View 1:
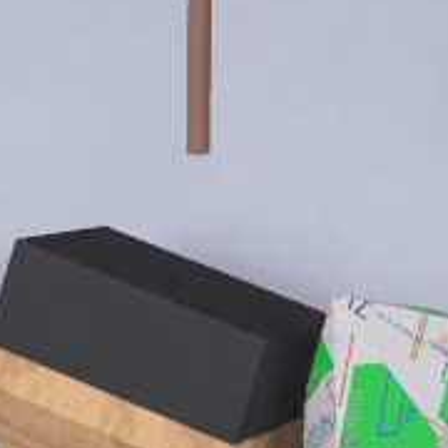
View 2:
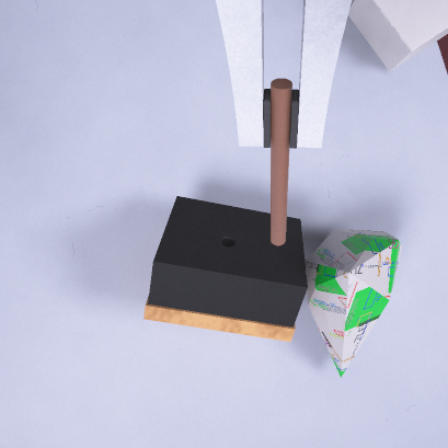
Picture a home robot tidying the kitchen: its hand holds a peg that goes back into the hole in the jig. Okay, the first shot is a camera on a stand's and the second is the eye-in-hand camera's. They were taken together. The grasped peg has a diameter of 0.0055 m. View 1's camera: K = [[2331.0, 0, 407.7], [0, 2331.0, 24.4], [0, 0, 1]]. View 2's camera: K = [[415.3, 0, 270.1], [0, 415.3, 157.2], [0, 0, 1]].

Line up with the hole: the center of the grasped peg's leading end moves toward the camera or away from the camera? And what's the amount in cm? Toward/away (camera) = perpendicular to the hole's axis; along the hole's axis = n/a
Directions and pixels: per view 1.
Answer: Away, 4.4 cm

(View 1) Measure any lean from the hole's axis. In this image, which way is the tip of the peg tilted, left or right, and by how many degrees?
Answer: Right, 16 degrees

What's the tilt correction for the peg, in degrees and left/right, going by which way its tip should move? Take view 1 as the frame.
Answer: 16° left

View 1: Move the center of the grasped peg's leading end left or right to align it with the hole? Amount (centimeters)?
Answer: Right, 0.1 cm

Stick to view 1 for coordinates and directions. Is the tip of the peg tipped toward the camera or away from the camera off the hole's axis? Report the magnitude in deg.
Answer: Away, 8 deg

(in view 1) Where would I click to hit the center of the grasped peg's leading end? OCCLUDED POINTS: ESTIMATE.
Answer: (198, 151)

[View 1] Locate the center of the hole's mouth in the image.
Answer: (161, 275)

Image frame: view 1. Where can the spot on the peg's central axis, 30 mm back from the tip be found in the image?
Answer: (199, 23)

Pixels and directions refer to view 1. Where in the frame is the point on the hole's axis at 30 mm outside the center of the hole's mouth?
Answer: (198, 161)

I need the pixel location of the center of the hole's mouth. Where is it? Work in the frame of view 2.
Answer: (228, 241)

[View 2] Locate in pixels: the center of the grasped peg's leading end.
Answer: (278, 239)

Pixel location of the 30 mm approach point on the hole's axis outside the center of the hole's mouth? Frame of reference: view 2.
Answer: (239, 190)

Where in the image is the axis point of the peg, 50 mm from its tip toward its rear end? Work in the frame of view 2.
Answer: (280, 127)

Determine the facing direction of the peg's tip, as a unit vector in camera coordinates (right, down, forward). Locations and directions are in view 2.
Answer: [0.00, 0.75, 0.66]

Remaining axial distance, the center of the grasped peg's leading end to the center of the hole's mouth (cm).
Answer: 3.9 cm

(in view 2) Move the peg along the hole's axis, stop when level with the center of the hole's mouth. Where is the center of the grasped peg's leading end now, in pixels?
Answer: (255, 314)

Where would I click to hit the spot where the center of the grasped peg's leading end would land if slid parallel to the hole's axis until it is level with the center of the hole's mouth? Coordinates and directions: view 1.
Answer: (146, 312)

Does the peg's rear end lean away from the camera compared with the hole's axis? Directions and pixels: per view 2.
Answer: No

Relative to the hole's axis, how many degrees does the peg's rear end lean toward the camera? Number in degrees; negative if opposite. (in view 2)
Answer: 15

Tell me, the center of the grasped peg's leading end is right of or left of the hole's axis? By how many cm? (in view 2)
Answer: Right, 2.0 cm

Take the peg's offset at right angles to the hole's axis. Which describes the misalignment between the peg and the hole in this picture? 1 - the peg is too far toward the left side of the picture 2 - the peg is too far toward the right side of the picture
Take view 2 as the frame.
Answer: 2
